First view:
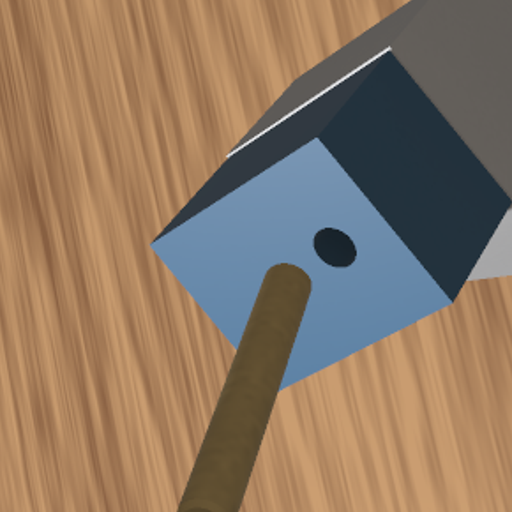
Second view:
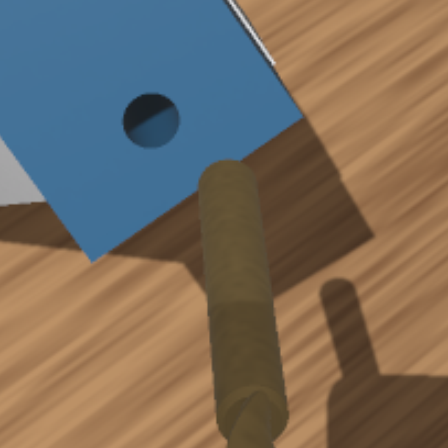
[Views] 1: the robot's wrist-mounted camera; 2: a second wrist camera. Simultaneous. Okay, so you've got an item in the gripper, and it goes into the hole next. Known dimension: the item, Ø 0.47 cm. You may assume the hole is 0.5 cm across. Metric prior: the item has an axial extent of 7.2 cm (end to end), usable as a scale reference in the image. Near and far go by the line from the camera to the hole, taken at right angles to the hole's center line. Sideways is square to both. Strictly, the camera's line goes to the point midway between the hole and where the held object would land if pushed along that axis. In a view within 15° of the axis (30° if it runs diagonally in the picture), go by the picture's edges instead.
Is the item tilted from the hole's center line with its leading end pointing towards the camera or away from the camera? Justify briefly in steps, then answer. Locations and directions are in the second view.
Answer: Leading end at (227, 183)
30 mm back along its center line: (250, 398)
If it were straight, that would be at (278, 313)
The difference has a component of 73.2 px away from the camera
At about 14.42 px/mm, that's 73.2 / 14.42 = 5.1 mm
Its tail end leans asin(5.1 / 30) = 10° that way, so its leading end points towards the camera
Final answer: Towards

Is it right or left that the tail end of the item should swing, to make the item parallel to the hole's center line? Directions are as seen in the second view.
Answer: Right

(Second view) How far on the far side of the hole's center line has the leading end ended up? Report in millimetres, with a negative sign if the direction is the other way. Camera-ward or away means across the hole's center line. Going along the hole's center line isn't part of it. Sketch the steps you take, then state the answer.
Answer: The second view: leading end at (227, 183), hole at (151, 120)
The first view: leading end at (289, 280), hole at (334, 247)
Let g be the gap along the axis, d the offset away from the second view's camera, and s the offset to the right in the second view
s ≈ 4.3 mm
In the second view it looks 6.5 mm out along the axis: 0.26 g + 0.96 d - 0.04 s = 6.5
In the first view it looks 5.2 mm out along the axis: 0.65 g - 0.63 d - 0.43 s = 5.2
Solving: g = 13.9 mm, d = 3.2 mm
Final answer: 3.2

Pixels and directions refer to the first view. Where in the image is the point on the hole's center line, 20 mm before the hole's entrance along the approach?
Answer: (254, 357)

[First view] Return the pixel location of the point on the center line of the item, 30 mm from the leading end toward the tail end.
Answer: (211, 502)

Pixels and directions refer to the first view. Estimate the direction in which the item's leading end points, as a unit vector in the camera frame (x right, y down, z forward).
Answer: [0.26, -0.49, 0.83]

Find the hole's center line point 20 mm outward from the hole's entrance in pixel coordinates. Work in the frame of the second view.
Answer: (170, 187)

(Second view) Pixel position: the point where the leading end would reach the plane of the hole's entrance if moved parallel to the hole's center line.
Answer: (209, 138)

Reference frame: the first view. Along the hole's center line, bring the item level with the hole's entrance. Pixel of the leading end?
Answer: (342, 208)
